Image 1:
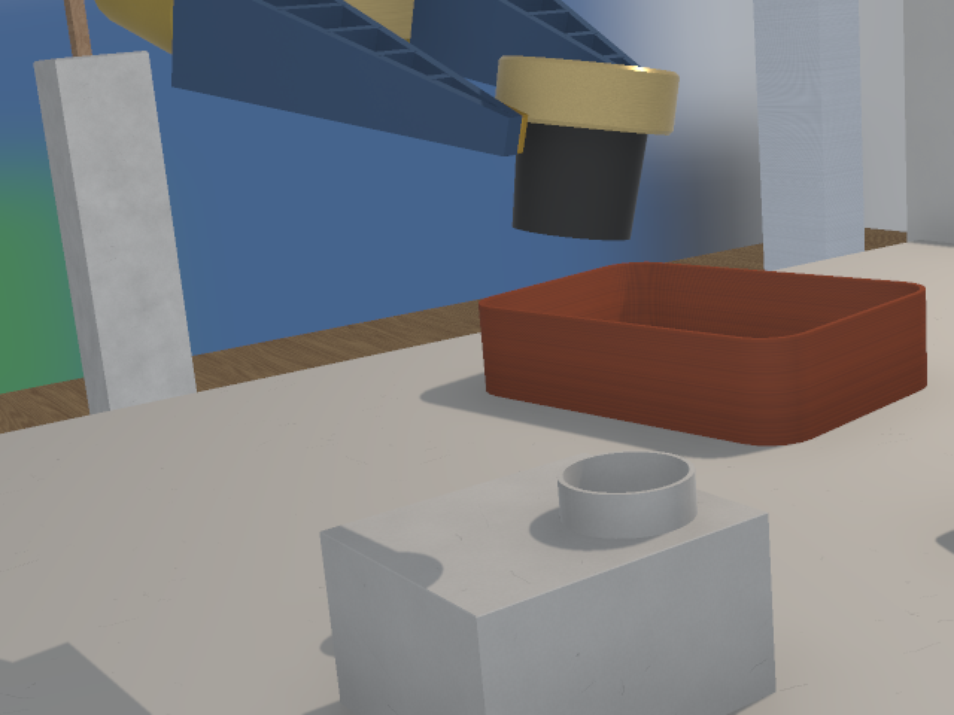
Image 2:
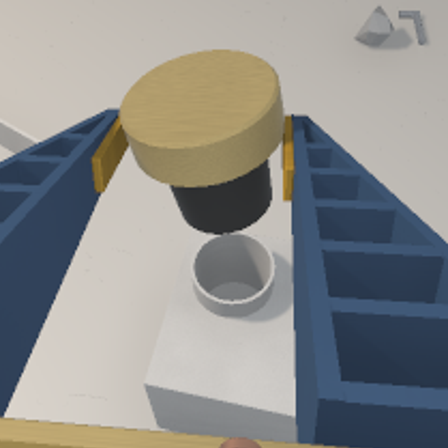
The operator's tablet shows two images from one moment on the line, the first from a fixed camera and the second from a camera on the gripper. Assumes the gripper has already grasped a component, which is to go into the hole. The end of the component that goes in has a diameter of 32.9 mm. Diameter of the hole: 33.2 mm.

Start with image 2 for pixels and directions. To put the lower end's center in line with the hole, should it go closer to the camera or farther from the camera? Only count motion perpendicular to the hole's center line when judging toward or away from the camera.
farther
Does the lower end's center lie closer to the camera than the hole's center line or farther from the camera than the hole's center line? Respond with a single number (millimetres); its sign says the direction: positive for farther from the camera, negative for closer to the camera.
-14
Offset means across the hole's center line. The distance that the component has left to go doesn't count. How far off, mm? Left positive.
2 mm
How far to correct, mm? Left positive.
-2 mm
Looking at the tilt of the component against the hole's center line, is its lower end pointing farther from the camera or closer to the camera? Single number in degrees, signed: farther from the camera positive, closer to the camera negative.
-6
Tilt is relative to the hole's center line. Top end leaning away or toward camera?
away
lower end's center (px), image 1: x=571, y=232
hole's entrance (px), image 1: x=625, y=471
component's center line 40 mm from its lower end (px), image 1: x=588, y=75
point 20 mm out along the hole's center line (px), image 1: x=620, y=398
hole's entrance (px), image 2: x=232, y=265
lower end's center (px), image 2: x=225, y=198
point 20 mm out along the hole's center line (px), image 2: x=231, y=238
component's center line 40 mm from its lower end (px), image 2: x=199, y=99
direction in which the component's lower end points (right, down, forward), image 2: [0.20, 0.75, 0.63]
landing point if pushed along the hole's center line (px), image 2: x=229, y=295
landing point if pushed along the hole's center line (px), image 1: x=588, y=462
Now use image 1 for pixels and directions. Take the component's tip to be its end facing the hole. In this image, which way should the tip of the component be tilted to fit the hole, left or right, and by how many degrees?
Right, 10 degrees
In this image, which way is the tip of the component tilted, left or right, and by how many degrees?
Left, 10 degrees
